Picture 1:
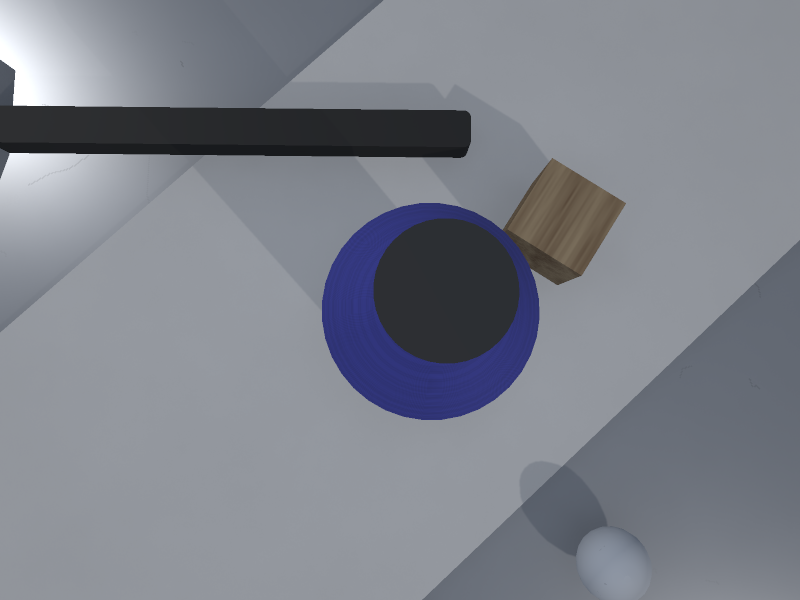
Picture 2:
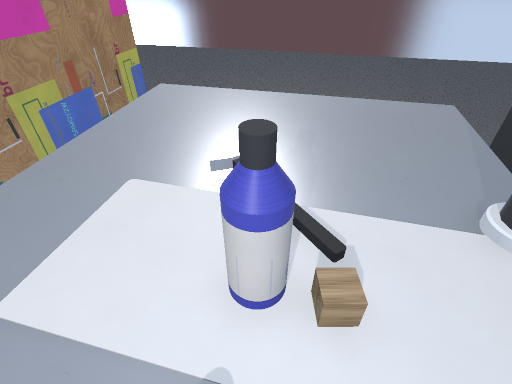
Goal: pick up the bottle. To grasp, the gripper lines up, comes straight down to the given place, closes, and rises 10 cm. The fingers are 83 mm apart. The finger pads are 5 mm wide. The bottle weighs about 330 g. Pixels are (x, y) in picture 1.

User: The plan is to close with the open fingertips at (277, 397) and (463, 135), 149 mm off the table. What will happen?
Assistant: It slips out as the fingers close.
